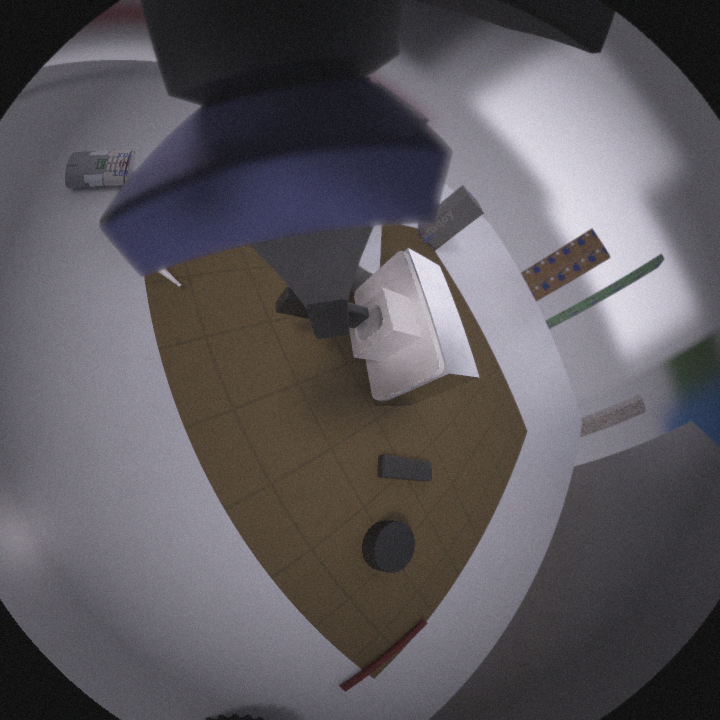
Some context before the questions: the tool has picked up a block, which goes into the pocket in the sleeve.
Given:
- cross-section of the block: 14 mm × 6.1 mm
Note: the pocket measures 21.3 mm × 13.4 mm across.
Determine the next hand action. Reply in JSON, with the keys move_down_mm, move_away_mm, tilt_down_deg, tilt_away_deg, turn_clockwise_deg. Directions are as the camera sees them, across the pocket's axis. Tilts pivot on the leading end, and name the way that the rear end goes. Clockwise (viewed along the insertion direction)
{"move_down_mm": 1.8, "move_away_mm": 0.2, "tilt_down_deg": 0, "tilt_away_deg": 0, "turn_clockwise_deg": 0}
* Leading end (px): (361, 318)
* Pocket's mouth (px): (367, 323)
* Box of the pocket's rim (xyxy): [355, 306, 381, 339]
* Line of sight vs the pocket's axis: 52°
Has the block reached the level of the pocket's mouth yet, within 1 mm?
No
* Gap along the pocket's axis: 5.0 mm
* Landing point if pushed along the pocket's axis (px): (368, 320)
